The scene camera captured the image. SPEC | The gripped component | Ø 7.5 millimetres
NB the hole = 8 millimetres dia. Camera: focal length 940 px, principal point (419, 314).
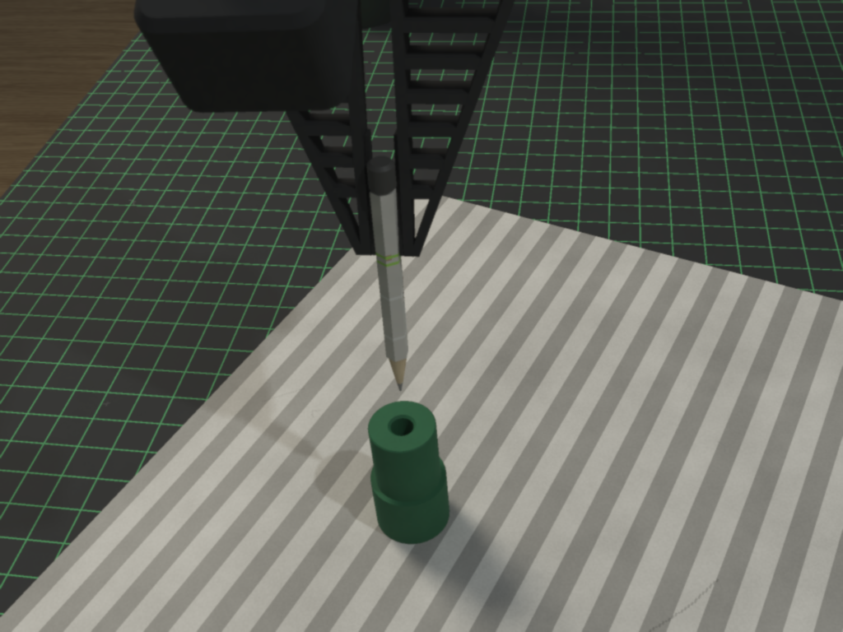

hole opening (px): (401, 425)
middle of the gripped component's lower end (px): (400, 390)
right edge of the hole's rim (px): (413, 423)
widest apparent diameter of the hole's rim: 23 px
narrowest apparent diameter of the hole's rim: 18 px
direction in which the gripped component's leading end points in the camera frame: [0.05, 0.74, 0.67]
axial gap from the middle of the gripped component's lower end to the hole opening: 17.4 mm
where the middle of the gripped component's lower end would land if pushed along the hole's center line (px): (404, 425)
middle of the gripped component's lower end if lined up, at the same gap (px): (397, 390)

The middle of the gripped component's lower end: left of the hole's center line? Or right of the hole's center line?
right

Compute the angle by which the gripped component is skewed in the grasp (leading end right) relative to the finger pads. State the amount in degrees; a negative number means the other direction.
0

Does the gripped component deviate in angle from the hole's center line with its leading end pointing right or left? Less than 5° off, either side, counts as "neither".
neither
